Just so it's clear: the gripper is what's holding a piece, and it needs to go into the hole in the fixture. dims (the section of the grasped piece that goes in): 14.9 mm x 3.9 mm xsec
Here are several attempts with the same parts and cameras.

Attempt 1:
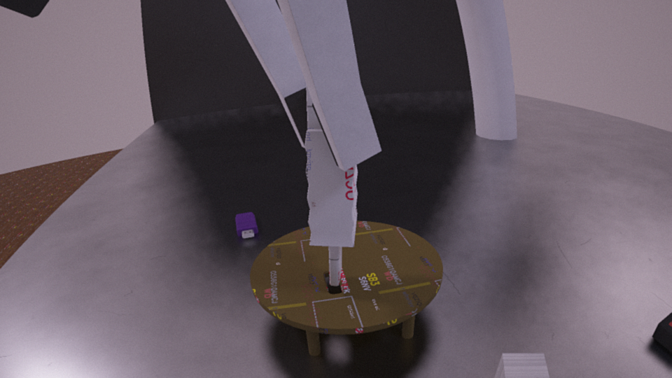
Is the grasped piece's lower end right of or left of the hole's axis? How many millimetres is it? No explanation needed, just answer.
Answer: 1.4 mm right

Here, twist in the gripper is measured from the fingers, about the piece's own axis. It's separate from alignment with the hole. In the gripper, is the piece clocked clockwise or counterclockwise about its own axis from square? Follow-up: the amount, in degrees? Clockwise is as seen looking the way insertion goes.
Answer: 29° clockwise

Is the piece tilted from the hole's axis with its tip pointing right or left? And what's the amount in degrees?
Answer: 2° left

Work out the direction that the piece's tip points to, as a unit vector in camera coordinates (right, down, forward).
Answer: [0.02, 0.93, 0.38]

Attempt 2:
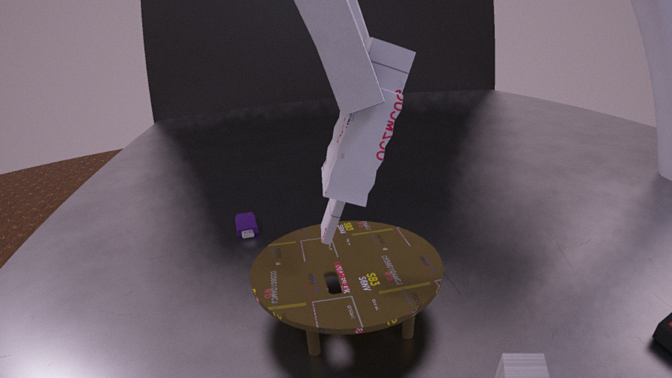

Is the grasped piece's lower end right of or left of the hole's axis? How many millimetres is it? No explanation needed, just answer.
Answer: 1.7 mm left

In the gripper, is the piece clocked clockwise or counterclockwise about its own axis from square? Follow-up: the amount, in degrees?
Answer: 18° counterclockwise

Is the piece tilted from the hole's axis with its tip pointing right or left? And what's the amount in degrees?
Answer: 20° left

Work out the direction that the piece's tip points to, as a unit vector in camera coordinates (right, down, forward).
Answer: [-0.29, 0.88, 0.38]

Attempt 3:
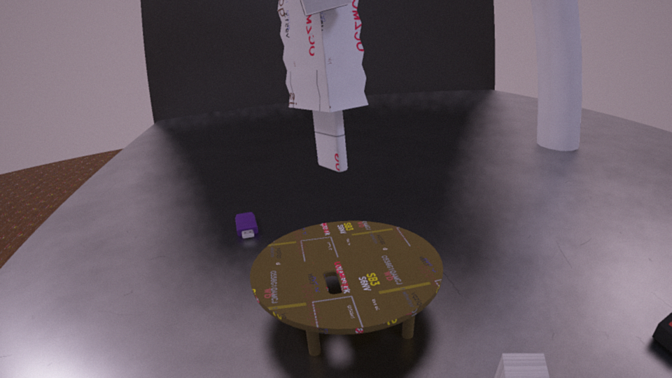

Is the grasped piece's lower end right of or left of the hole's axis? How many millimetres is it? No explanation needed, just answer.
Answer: 2.9 mm right

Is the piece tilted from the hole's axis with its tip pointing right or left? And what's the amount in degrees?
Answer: 2° right

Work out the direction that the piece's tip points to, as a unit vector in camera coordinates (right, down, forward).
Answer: [0.09, 0.93, 0.36]

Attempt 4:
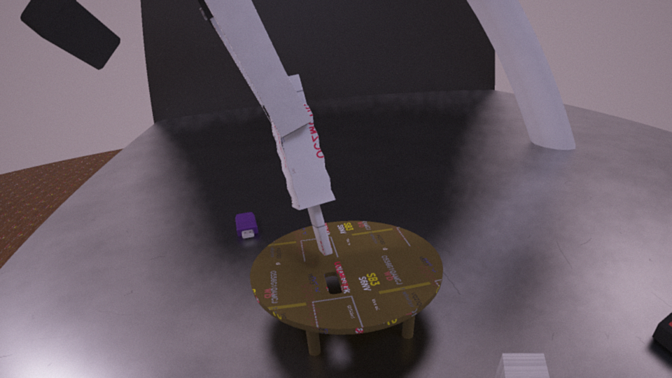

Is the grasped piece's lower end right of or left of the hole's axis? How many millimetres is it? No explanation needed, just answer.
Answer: 2.2 mm left

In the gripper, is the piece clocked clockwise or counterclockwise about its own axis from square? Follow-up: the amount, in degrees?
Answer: 6° counterclockwise

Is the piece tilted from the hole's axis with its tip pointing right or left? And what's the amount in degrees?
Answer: 11° right

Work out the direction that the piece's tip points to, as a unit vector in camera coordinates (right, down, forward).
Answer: [0.26, 0.96, 0.06]

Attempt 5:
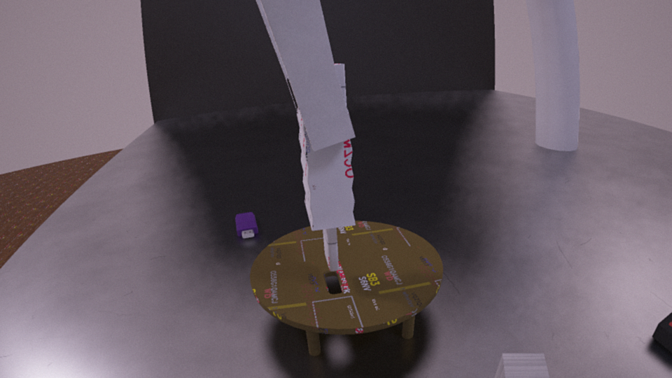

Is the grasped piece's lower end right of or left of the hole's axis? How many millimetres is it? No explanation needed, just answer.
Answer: 0.0 mm

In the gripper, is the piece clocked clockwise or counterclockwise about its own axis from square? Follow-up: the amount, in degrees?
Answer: 0°

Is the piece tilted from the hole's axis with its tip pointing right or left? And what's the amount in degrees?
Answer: 0°

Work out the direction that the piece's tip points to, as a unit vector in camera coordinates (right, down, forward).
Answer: [0.06, 0.93, 0.36]

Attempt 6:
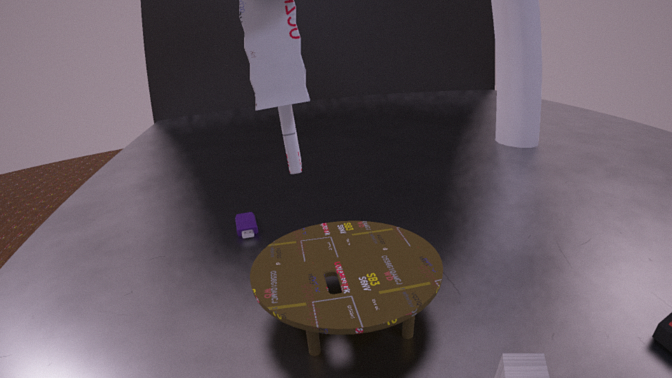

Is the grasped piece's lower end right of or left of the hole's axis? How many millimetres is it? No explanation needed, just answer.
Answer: 10.3 mm left

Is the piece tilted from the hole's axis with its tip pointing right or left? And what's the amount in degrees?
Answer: 5° right

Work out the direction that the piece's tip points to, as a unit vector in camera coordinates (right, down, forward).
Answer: [0.14, 0.92, 0.37]

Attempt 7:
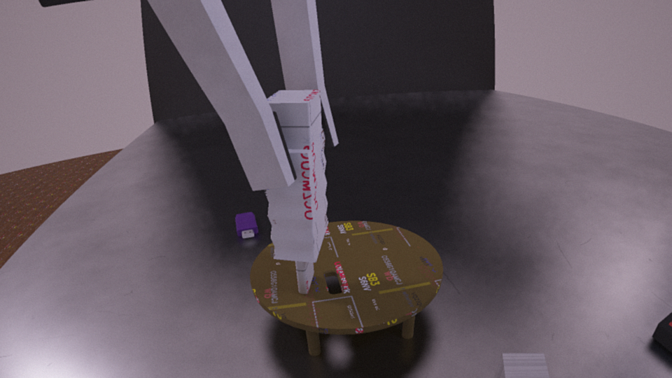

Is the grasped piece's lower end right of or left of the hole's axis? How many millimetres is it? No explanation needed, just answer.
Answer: 11.5 mm left

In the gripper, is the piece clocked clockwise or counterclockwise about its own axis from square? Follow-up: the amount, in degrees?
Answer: 13° counterclockwise

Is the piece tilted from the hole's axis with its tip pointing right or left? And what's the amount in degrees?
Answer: 1° left

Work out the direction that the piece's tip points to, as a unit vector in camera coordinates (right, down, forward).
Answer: [0.02, 0.89, 0.45]

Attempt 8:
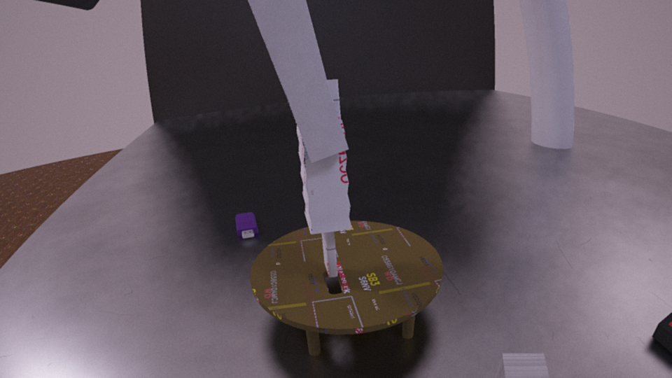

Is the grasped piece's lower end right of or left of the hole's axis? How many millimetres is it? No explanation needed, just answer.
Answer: 0.5 mm left

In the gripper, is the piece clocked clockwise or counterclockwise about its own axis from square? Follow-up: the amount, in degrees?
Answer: 0°

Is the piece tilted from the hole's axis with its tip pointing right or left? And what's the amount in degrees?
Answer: 1° right

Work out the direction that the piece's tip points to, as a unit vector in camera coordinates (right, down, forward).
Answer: [0.08, 0.97, 0.24]
